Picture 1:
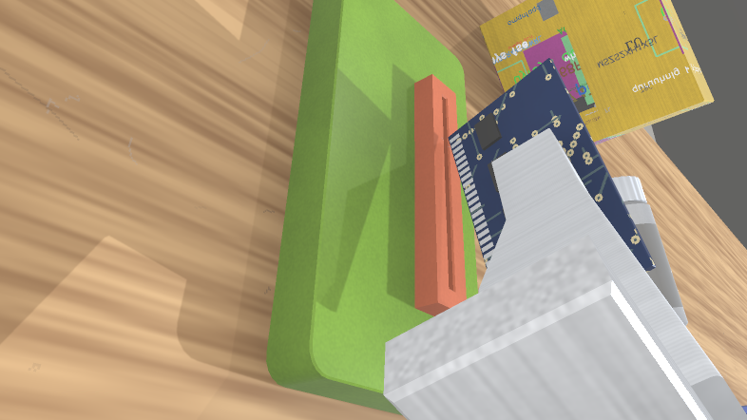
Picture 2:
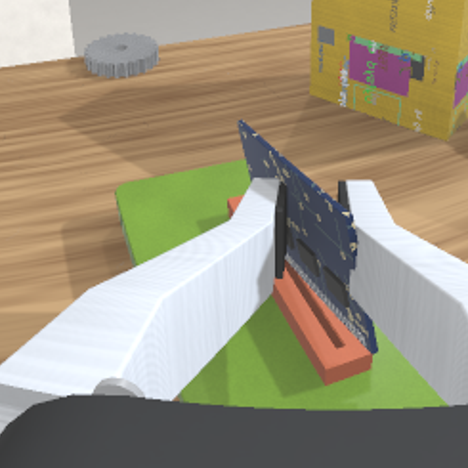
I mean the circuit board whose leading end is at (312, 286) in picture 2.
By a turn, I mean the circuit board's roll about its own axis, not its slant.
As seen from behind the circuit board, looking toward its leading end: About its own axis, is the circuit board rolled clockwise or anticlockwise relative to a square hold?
Anticlockwise

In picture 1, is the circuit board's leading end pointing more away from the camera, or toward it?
Away
